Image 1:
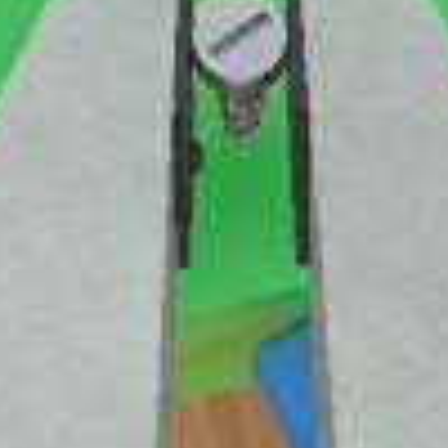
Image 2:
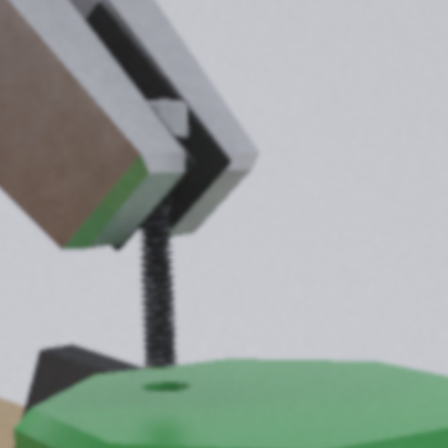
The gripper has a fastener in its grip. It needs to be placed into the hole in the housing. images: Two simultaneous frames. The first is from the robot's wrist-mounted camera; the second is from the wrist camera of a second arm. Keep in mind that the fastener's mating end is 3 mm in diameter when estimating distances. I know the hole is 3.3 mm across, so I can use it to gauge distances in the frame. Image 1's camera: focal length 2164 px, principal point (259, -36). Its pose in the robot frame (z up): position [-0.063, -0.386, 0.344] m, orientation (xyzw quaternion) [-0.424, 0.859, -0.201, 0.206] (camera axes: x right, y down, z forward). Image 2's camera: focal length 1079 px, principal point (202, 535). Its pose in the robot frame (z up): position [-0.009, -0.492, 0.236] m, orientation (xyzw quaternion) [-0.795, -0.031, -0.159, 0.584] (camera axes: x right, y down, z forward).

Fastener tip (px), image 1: (240, 116)
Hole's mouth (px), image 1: (178, 154)
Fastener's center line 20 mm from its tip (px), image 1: (239, 36)
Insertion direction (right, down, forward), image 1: [0.00, 0.29, 0.96]
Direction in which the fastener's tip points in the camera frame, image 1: [-0.01, 0.29, 0.96]
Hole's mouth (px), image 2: (165, 386)
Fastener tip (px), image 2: (160, 366)
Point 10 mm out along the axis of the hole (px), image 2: (161, 270)
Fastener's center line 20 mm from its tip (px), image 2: (150, 108)
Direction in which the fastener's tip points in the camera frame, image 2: [0.03, 0.95, 0.32]
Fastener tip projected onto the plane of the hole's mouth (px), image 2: (162, 397)
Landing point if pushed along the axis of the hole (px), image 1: (241, 125)

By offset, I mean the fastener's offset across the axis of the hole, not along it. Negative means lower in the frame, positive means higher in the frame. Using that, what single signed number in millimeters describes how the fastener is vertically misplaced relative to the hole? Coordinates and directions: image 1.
+2 mm

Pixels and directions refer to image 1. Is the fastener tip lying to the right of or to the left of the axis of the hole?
Right

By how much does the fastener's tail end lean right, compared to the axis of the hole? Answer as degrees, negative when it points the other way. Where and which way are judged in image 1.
0

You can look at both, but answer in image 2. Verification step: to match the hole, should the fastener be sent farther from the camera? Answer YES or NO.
YES

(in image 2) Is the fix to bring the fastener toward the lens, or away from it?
Away from the lens, 4 mm.
